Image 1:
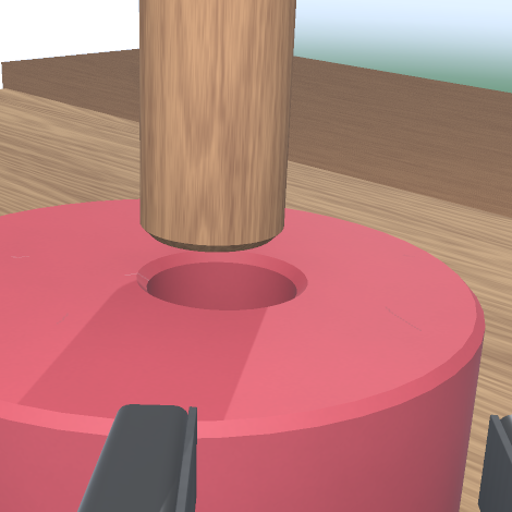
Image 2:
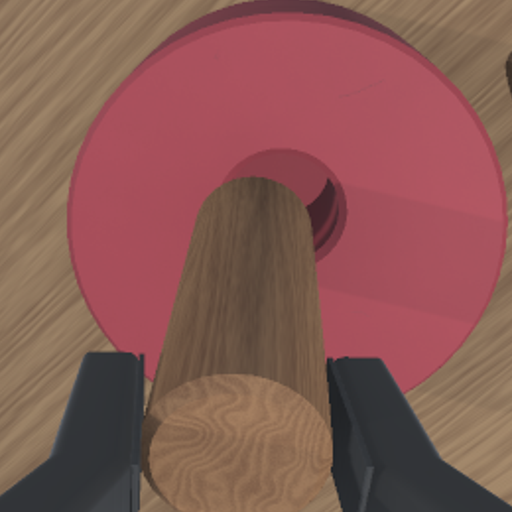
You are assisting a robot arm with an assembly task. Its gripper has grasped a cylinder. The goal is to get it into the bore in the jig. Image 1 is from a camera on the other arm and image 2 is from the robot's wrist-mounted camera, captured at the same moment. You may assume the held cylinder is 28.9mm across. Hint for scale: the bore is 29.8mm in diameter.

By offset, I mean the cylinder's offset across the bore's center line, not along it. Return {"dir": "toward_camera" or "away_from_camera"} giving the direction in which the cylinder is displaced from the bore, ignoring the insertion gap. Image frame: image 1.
{"dir": "away_from_camera"}

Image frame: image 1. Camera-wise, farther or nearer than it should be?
Farther

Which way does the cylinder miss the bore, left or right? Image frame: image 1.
left

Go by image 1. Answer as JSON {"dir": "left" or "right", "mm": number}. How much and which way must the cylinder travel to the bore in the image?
{"dir": "right", "mm": 2}
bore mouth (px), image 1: [222, 277]
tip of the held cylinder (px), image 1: [212, 232]
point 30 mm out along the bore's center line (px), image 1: [226, 126]
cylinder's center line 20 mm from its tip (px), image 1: [214, 133]
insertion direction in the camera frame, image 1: [-0.04, 0.92, 0.39]
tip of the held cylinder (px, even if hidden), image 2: [253, 229]
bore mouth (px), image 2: [281, 212]
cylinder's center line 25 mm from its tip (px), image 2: [250, 271]
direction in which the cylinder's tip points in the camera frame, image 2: [0.13, -0.44, 0.89]
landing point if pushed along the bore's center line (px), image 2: [254, 219]
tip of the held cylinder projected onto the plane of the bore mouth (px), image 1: [211, 265]
